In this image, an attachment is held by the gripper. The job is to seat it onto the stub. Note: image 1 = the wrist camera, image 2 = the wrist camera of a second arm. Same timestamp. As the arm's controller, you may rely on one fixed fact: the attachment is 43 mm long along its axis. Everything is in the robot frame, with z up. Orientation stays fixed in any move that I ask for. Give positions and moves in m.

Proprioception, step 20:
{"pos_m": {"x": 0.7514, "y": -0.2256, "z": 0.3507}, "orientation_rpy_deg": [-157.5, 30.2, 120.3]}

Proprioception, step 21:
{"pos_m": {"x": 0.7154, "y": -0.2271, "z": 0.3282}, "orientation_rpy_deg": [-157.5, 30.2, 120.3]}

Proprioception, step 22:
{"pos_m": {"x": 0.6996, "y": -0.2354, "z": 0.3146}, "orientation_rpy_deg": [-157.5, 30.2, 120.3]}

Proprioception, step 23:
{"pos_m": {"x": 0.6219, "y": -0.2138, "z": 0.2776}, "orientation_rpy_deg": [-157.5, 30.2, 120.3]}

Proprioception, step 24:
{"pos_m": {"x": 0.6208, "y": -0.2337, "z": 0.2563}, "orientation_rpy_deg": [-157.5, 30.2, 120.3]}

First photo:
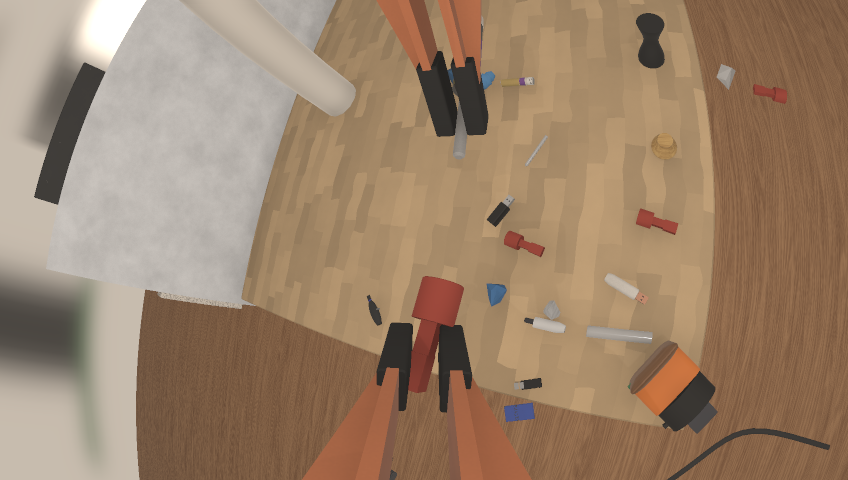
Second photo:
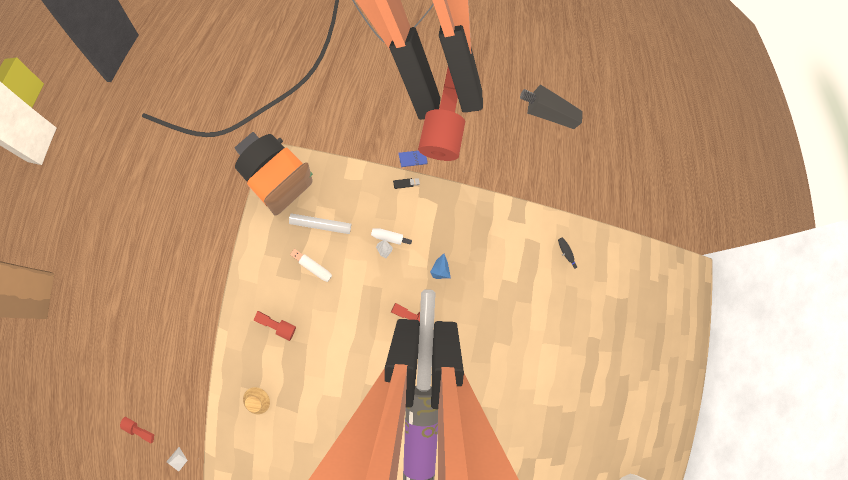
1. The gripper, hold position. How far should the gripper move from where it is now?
{"x": 0.0000, "y": 0.0000, "z": 0.0000}
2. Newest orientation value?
[-157.5, 30.2, 120.3]
